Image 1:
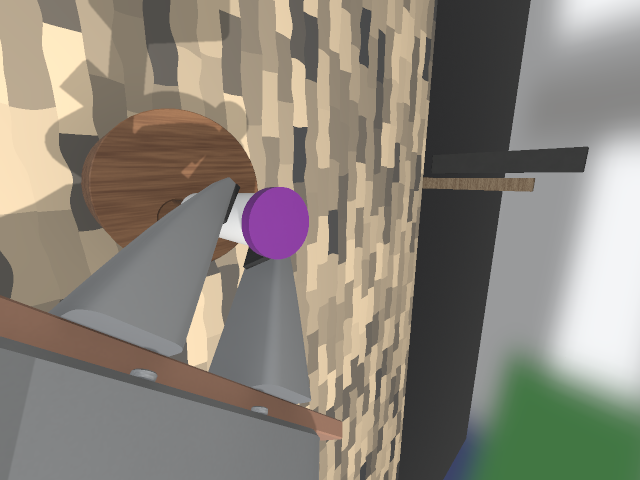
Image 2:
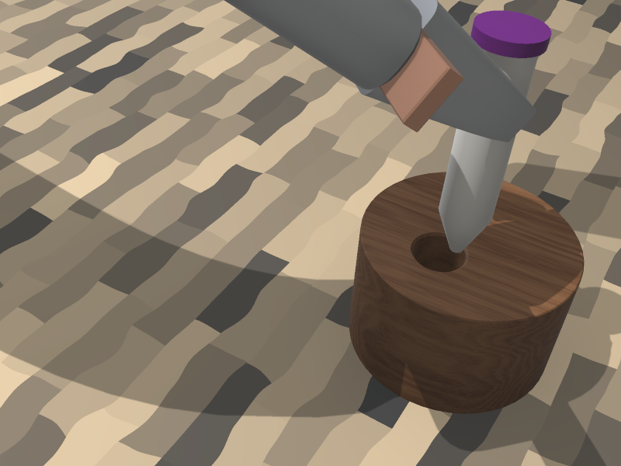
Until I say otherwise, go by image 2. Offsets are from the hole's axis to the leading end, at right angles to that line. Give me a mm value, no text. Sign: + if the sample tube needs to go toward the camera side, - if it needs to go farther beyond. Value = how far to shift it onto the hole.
3.0
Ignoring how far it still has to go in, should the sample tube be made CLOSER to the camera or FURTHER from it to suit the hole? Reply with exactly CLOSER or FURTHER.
CLOSER
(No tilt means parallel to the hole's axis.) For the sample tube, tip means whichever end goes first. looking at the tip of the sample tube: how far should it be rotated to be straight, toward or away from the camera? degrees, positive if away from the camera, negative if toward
+2.3°
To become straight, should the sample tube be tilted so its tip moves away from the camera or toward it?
It should be tilted so its tip moves away from the camera.
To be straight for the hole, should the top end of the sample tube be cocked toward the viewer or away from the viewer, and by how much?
Toward the viewer, 2.3°
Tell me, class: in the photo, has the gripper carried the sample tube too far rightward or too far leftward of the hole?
It has carried it too far rightward.
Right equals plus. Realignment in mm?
-6.3 mm
